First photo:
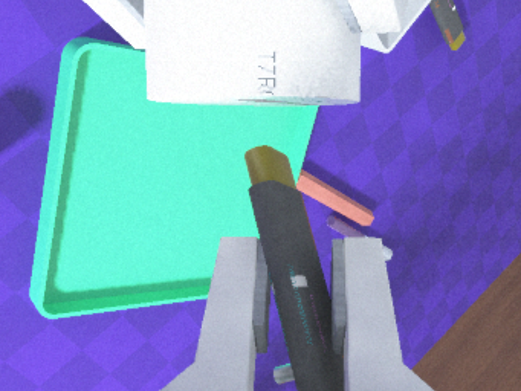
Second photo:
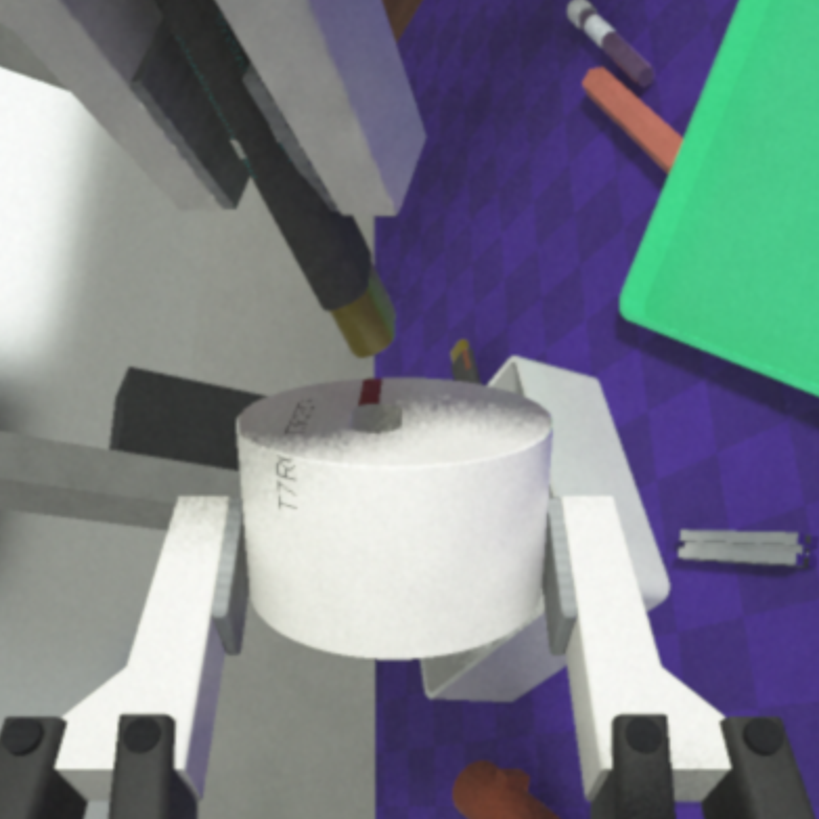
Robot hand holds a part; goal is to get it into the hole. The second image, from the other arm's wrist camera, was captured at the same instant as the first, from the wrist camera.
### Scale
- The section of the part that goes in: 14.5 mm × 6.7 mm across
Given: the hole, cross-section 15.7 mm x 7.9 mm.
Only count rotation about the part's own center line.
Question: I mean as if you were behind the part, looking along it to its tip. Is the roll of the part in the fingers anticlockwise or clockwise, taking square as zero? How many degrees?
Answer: anticlockwise, 25°
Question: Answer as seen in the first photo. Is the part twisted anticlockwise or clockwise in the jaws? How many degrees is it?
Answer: anticlockwise, 25°
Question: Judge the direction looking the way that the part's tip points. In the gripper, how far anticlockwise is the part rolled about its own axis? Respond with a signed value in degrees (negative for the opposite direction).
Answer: 25
